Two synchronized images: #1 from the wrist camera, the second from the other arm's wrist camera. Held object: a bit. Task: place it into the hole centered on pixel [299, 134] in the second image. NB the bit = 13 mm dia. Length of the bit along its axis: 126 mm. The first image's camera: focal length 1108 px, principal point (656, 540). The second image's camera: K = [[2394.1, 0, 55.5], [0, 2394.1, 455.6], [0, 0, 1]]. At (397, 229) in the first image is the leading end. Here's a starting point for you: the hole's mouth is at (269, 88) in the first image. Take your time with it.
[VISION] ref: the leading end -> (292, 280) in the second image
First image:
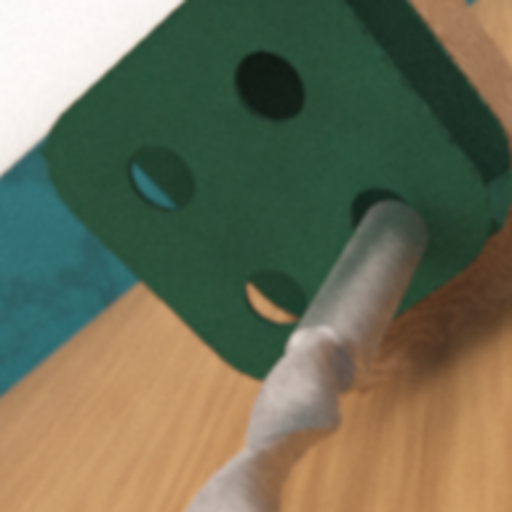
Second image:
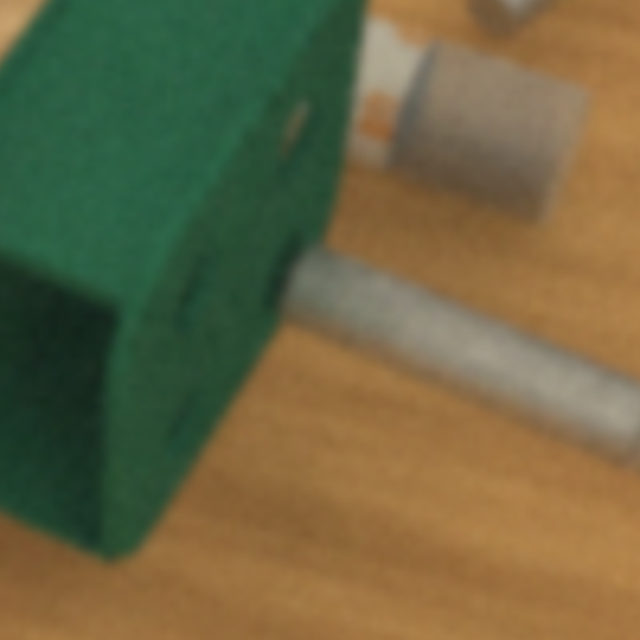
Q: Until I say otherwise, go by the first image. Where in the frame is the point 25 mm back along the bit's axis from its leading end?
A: (368, 282)
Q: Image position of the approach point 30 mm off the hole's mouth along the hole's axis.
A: (215, 140)
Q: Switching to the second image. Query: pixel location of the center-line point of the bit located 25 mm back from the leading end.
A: (445, 345)
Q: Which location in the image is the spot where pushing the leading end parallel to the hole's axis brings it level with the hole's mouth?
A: (284, 276)
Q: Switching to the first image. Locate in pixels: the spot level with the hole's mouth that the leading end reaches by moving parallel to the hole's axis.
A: (398, 227)
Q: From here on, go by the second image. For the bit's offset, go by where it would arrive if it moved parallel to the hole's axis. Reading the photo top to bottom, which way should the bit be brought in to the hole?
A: Toward the top
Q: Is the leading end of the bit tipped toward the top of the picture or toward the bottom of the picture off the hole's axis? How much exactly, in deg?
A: 0.0°
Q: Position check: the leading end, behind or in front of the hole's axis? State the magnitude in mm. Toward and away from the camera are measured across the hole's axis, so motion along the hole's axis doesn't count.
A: 27.8 mm behind
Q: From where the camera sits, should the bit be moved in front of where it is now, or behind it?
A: in front
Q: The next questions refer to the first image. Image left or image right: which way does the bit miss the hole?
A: Image right
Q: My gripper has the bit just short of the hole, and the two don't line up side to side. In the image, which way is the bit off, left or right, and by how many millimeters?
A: Right, 20.6 mm
